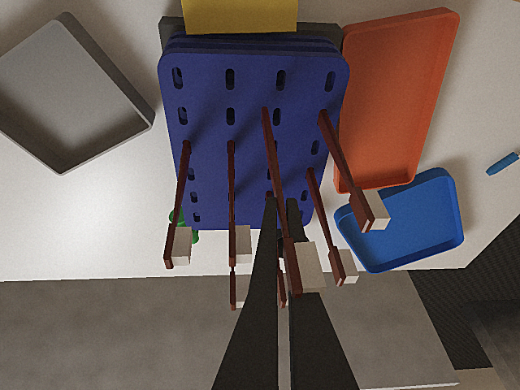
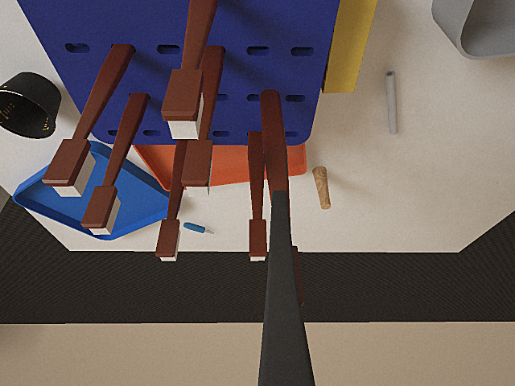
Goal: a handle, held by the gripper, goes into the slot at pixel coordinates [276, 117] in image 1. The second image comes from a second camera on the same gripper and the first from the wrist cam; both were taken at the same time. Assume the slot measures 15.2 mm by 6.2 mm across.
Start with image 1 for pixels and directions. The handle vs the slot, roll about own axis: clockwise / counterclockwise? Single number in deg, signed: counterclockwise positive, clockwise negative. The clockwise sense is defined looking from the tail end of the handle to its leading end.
4
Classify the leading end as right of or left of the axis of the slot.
left
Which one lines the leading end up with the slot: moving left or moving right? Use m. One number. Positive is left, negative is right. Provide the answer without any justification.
-0.009
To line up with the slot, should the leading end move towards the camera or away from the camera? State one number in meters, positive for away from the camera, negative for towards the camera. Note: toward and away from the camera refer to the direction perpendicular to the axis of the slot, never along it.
0.011
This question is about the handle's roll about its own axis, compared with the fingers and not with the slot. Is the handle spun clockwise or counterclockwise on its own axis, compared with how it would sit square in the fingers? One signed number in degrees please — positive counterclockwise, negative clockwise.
2
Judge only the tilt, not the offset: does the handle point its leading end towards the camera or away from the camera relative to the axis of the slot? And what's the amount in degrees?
1° away
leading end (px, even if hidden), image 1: [264, 112]
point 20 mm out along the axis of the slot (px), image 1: [280, 131]
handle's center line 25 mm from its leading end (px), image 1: [267, 131]
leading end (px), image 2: [269, 91]
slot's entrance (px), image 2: [257, 97]
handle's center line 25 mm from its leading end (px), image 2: [271, 114]
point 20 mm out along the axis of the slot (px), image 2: [257, 115]
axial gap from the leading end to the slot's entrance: 0.008 m
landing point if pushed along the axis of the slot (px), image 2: [268, 84]
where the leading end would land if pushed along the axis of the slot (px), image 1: [263, 107]
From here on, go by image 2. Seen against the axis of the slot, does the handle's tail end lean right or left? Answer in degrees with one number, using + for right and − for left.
1
